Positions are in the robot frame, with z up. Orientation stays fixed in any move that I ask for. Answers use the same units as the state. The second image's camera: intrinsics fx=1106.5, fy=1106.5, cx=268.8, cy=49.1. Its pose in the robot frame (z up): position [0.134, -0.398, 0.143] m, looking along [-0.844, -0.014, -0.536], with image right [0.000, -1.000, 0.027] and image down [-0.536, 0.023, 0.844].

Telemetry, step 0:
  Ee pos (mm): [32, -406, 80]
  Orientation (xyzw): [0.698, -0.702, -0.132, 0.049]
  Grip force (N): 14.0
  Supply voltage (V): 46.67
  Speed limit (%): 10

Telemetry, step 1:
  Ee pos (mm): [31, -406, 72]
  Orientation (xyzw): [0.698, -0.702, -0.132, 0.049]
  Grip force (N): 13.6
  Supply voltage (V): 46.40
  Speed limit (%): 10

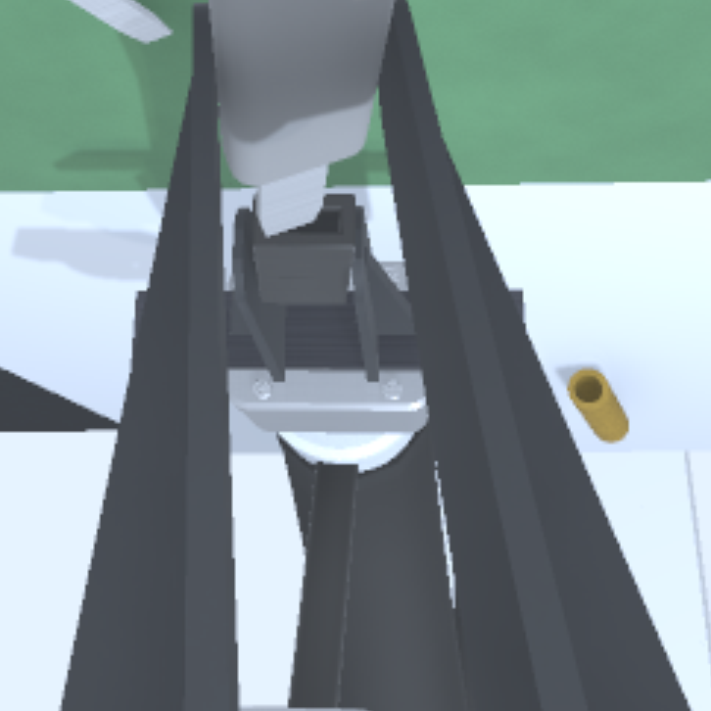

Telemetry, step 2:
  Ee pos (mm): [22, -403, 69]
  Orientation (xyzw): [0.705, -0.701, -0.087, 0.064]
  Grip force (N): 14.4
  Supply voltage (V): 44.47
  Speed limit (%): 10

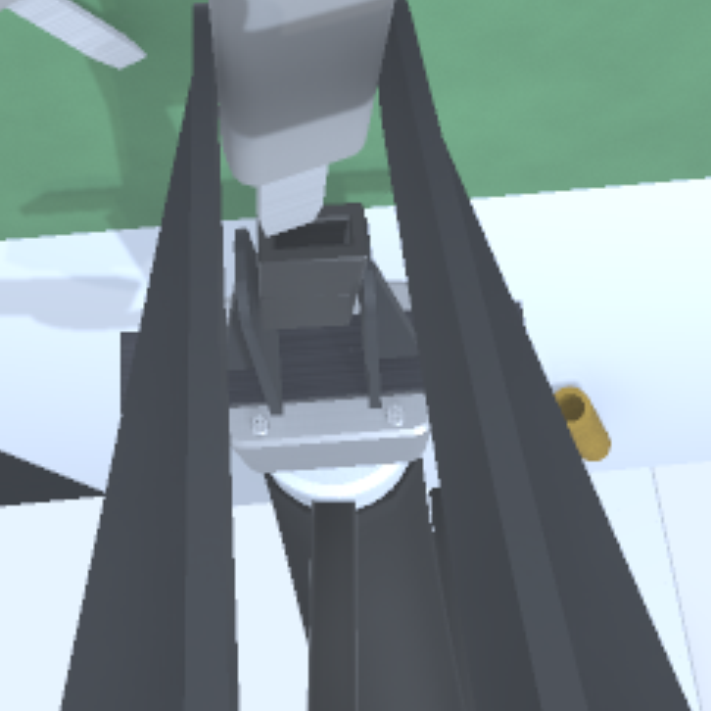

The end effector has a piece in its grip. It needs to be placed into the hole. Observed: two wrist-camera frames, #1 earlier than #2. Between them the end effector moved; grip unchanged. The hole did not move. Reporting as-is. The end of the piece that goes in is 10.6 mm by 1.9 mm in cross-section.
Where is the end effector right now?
[22, -403, 69]

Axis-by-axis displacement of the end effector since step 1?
[-9, 3, -3]

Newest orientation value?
[0.705, -0.701, -0.087, 0.064]

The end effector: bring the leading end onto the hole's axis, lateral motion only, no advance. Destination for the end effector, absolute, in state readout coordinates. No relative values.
[22, -407, 68]
